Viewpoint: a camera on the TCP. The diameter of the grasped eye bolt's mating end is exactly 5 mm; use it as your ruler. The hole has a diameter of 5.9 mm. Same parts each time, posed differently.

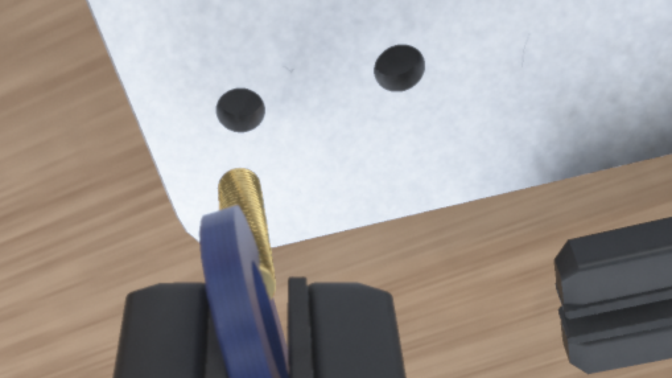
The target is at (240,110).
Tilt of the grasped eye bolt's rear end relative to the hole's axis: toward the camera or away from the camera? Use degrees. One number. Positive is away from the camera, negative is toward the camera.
-8
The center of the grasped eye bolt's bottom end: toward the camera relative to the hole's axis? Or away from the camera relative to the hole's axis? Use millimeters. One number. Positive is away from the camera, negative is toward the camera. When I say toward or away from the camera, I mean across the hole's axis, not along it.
3.1
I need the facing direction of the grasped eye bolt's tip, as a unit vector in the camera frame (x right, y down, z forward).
[-0.05, -0.54, 0.84]

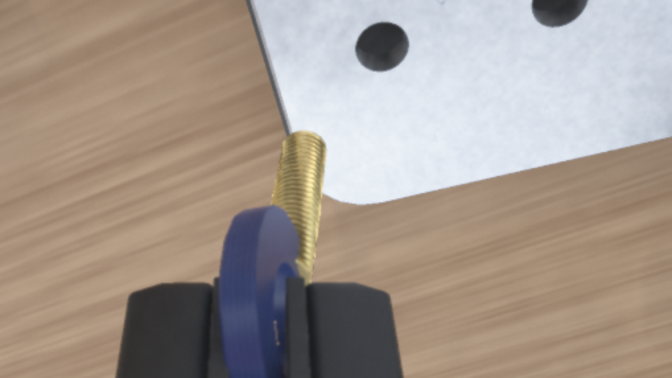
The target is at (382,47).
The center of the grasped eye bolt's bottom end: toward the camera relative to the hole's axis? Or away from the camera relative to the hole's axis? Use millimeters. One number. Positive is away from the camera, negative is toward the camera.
5.4
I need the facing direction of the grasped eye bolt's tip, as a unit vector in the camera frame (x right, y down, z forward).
[0.13, -0.67, 0.73]

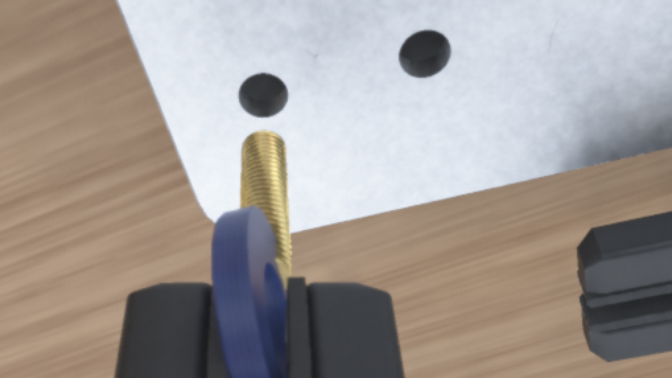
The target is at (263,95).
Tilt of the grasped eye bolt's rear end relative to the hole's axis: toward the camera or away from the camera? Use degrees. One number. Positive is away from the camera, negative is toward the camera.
0
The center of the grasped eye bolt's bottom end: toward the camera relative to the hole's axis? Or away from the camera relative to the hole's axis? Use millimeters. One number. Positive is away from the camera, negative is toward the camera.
0.0
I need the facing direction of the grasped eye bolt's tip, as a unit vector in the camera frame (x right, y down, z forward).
[0.01, -0.68, 0.74]

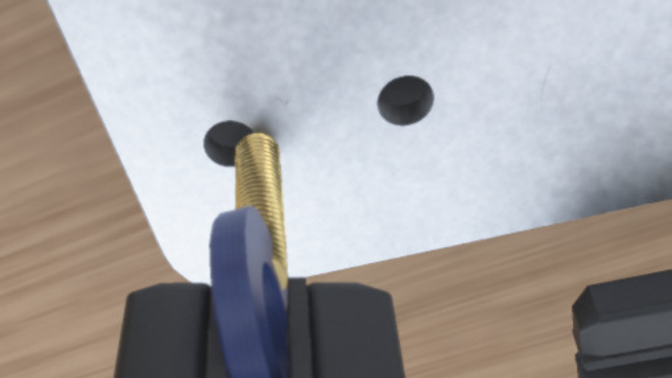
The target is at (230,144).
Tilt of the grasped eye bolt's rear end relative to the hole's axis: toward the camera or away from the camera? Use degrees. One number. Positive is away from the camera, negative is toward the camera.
-1
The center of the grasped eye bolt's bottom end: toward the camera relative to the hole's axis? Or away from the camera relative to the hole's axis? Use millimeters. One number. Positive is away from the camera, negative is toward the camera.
0.7
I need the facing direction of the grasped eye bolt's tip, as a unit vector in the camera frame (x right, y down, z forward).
[-0.01, -0.67, 0.75]

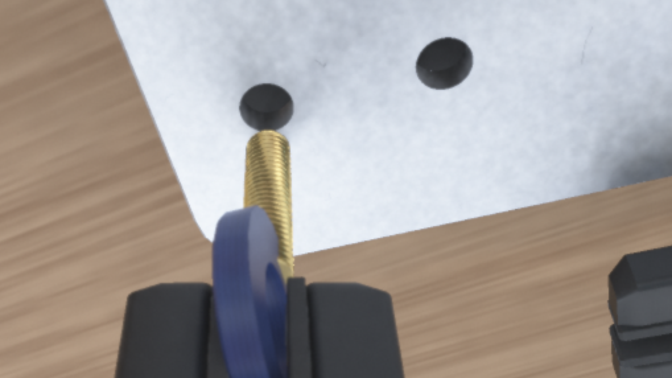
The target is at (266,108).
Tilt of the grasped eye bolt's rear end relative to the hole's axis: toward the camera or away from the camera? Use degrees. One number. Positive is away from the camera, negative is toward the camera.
0
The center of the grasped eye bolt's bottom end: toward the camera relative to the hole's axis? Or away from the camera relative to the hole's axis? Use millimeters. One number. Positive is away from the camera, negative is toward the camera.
3.6
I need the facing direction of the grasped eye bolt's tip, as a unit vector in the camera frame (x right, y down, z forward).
[0.02, -0.68, 0.74]

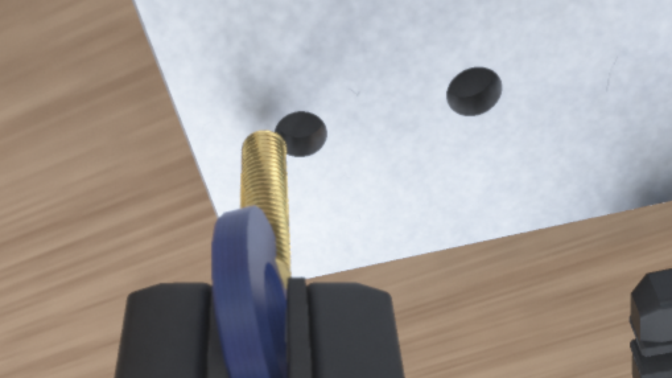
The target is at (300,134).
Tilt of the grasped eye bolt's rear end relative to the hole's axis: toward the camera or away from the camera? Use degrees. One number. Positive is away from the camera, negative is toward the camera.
0
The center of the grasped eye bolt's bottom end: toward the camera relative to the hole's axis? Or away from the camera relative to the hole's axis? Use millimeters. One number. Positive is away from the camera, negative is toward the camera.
-0.3
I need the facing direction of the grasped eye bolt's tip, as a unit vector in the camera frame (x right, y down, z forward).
[0.01, -0.68, 0.74]

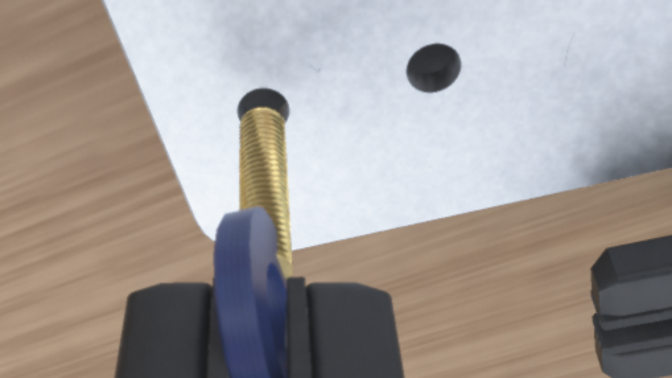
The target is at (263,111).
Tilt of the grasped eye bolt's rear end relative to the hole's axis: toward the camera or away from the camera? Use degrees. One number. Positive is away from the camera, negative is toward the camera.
5
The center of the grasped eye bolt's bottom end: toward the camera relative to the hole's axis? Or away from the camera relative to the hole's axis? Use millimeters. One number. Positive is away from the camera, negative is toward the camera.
-1.7
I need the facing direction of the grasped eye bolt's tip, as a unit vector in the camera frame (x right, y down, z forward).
[-0.01, -0.75, 0.66]

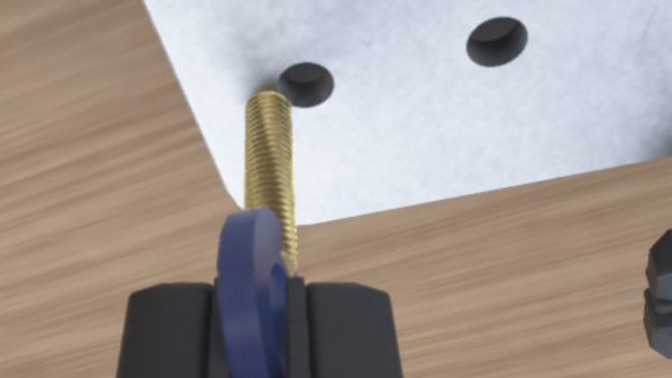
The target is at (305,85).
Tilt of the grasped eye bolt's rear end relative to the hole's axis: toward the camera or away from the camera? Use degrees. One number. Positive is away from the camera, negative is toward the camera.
0
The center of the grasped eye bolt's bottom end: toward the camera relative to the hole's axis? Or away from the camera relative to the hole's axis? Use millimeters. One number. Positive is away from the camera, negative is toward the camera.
2.6
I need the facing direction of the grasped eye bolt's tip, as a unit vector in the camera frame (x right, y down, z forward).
[0.01, -0.80, 0.60]
